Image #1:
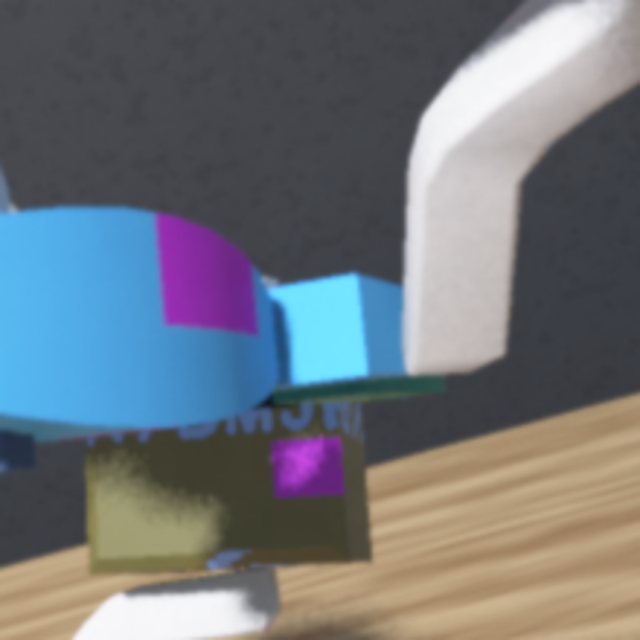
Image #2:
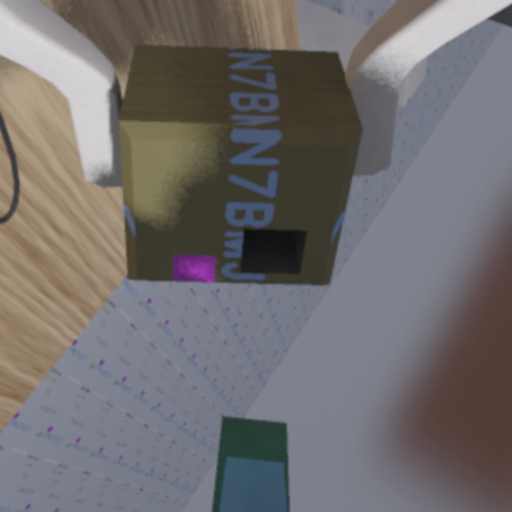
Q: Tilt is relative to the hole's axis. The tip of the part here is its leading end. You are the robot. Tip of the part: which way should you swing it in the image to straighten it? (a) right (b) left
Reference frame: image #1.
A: b
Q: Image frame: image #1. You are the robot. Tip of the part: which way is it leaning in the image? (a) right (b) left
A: a
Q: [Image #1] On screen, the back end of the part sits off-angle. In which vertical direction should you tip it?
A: Up
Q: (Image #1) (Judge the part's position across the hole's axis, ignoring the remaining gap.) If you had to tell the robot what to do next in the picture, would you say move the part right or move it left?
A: I'd say move it left.
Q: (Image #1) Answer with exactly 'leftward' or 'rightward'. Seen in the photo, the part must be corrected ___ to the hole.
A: leftward
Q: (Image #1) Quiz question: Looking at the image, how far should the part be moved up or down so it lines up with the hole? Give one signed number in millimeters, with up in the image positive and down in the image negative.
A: +2 mm
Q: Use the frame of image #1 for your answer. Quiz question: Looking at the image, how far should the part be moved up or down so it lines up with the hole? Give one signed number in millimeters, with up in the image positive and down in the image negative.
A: +2 mm
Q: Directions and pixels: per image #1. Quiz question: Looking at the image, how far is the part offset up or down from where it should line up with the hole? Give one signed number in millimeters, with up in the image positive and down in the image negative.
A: -2 mm
